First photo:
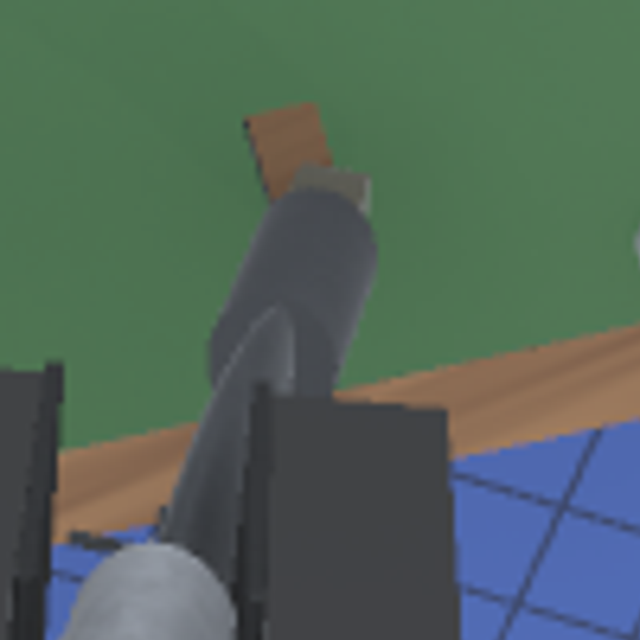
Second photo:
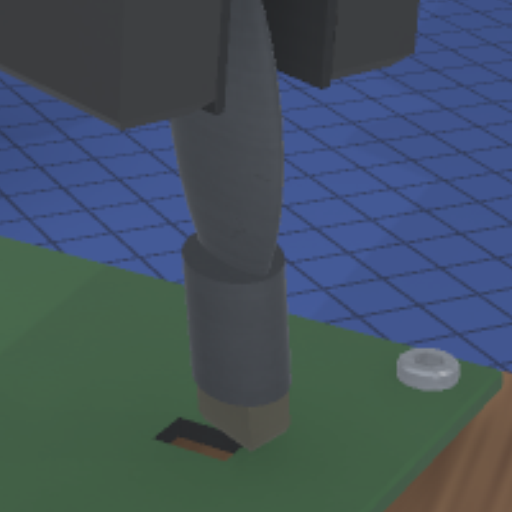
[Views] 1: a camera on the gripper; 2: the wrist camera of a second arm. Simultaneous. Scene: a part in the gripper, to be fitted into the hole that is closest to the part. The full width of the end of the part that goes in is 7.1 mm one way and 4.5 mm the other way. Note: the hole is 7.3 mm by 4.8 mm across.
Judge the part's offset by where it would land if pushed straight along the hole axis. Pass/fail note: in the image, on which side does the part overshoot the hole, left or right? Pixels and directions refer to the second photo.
Right
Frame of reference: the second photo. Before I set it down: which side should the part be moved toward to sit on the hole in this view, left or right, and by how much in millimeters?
Left, 3.8 millimeters
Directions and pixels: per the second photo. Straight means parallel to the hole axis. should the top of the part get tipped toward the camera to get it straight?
no
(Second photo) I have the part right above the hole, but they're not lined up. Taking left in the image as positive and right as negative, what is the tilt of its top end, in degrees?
5°
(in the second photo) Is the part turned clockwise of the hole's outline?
Yes.
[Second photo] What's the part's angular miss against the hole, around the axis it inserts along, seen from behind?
21 degrees clockwise
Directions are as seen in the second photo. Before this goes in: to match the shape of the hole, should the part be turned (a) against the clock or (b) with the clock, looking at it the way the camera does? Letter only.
a
